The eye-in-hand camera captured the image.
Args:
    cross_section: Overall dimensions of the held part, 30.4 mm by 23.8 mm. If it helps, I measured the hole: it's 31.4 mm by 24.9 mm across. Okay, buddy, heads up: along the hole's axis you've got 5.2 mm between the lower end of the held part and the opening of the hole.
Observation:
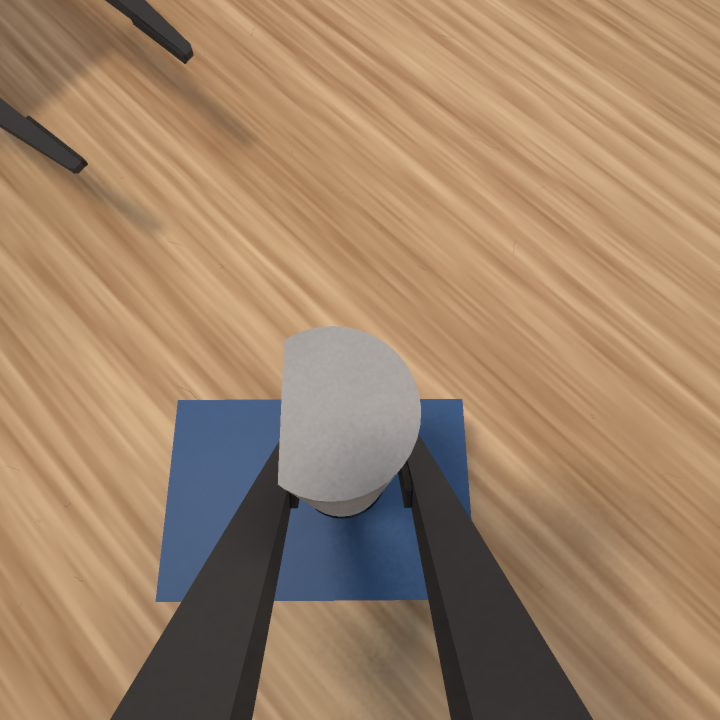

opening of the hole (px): (342, 471)
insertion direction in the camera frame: [-0.01, 0.33, 0.94]
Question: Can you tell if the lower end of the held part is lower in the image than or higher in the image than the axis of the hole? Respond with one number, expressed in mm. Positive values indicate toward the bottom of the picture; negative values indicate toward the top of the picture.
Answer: -0.1
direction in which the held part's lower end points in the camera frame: [-0.01, 0.33, 0.94]
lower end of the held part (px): (341, 469)
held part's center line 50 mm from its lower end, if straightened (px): (338, 447)
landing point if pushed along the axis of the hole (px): (341, 471)
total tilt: 0 deg
